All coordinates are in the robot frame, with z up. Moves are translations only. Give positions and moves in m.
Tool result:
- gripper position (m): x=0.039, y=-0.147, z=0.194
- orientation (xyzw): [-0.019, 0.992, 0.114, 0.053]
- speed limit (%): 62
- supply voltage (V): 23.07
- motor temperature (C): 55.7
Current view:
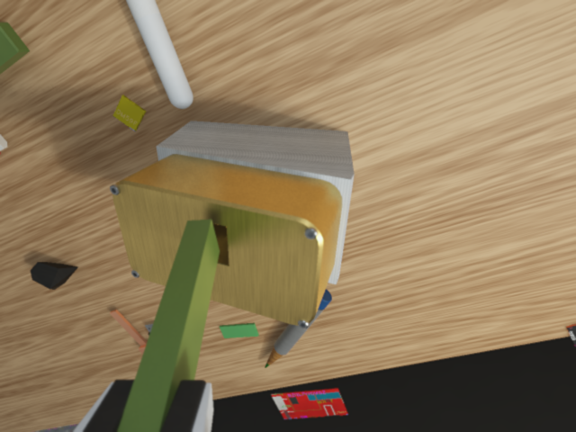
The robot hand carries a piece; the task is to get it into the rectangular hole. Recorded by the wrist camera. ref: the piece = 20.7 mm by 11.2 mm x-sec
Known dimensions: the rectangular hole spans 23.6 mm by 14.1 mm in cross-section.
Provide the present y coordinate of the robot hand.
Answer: -0.147 m
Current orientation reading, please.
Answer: [-0.019, 0.992, 0.114, 0.053]
